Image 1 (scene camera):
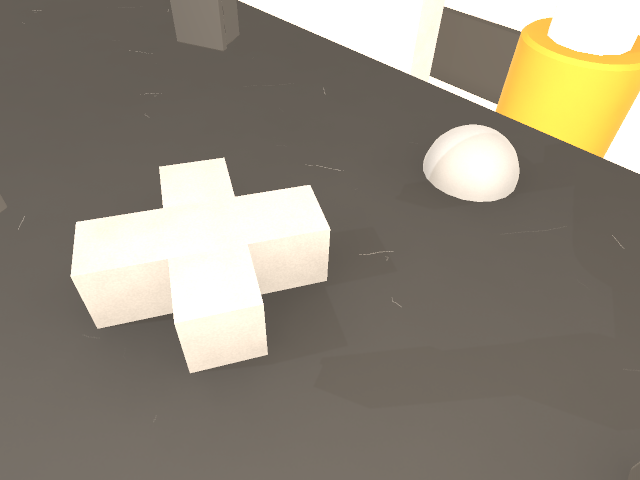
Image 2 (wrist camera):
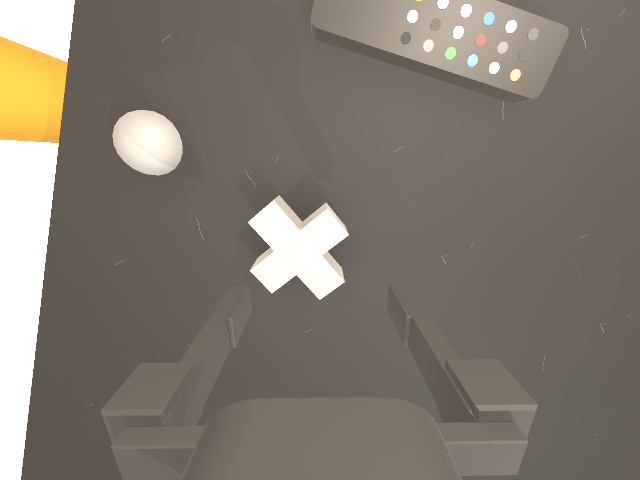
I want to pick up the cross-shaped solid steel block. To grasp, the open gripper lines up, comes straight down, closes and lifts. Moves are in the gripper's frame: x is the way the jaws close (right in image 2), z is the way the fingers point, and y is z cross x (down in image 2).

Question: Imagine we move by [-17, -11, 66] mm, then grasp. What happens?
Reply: It's held firmly, and lifts cleanly.

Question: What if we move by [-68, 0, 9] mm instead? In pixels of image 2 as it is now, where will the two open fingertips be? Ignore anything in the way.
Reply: [146, 291] and [276, 289]

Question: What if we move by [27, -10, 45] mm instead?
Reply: [300, 254] and [408, 253]

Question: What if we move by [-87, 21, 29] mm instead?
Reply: [144, 303] and [256, 302]

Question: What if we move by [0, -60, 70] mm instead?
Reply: [266, 184] and [369, 183]

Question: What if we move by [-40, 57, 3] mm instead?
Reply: [201, 370] and [321, 368]

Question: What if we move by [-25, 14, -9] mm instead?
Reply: [205, 328] and [346, 326]

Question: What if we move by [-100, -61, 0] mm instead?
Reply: [48, 197] and [205, 196]

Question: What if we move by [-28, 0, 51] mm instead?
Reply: [231, 264] and [335, 263]
